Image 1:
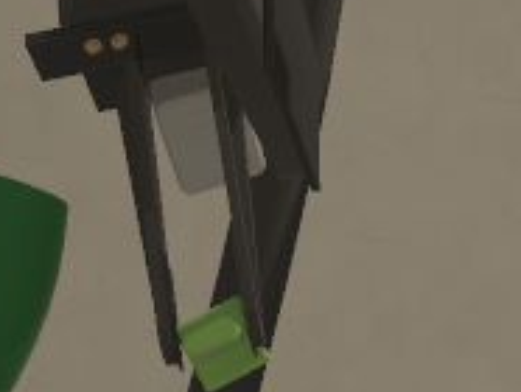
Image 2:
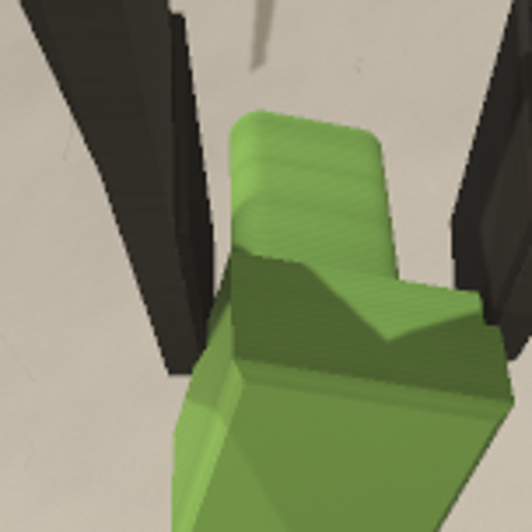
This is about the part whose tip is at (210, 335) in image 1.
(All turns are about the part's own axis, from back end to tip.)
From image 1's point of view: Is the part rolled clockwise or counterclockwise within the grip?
counterclockwise

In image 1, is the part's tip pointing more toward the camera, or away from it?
toward

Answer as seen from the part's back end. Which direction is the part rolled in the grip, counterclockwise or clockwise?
clockwise
